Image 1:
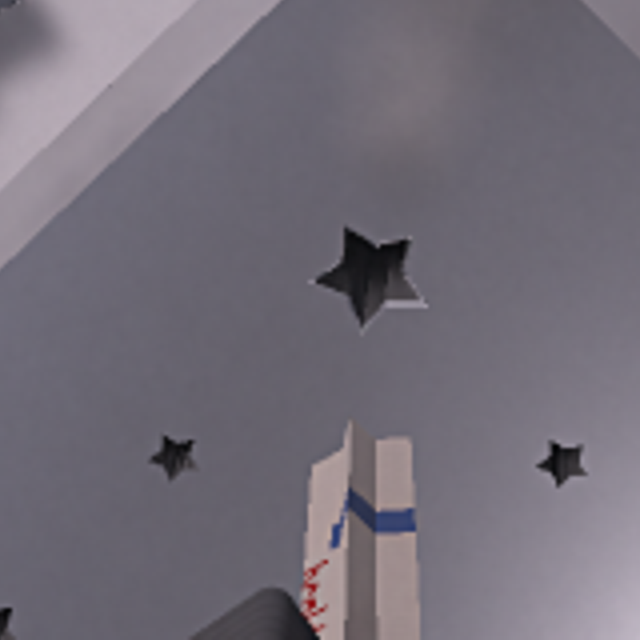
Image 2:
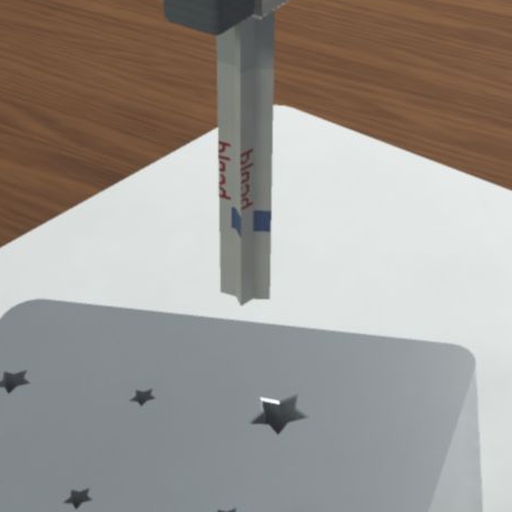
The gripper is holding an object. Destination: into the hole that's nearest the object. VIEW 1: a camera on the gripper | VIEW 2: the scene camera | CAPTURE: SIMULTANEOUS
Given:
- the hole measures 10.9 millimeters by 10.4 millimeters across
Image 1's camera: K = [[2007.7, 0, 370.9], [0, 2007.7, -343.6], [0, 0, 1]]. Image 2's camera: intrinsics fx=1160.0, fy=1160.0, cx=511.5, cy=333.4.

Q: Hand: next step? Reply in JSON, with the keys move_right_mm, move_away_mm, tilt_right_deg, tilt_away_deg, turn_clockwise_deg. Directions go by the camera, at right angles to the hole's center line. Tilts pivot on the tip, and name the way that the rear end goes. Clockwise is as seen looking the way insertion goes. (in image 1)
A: {"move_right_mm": -1.8, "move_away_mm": -1.6, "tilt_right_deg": -3, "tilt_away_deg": 9, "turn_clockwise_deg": -10}
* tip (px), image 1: (366, 467)
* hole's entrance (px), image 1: (370, 276)
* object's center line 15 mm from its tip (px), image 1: (365, 546)
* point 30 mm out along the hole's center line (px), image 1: (348, 436)
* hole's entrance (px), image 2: (278, 413)
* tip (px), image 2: (247, 291)
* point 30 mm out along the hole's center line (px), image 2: (254, 291)
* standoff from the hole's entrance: 31.8 mm
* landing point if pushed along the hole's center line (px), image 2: (273, 421)
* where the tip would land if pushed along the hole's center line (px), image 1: (386, 293)
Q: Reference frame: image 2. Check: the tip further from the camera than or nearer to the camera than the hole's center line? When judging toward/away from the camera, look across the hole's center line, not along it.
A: nearer
